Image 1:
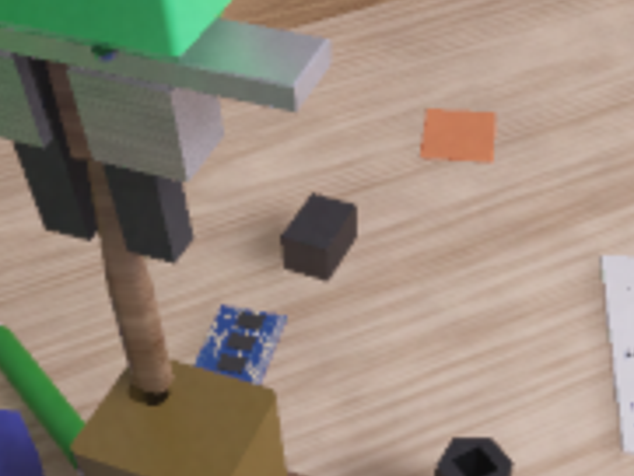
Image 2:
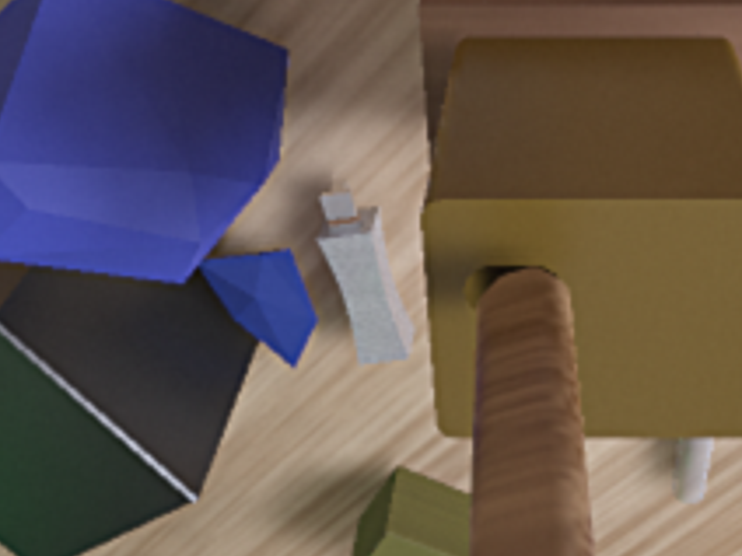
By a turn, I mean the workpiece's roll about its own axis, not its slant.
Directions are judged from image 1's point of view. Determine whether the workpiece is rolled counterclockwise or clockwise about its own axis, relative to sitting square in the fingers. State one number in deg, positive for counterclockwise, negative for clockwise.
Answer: 19

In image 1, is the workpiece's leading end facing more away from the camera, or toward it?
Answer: Away

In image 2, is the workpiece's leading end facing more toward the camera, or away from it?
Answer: Away
